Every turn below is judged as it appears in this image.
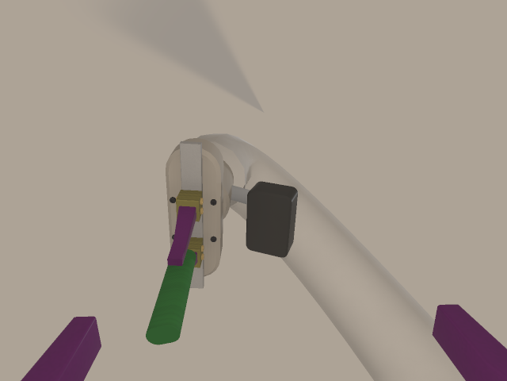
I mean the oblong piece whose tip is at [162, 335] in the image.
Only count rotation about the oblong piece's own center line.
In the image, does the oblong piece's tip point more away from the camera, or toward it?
toward
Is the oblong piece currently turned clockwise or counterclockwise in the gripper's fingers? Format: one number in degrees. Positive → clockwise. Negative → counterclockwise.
-16.1
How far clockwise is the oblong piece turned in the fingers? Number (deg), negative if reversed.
-16.1
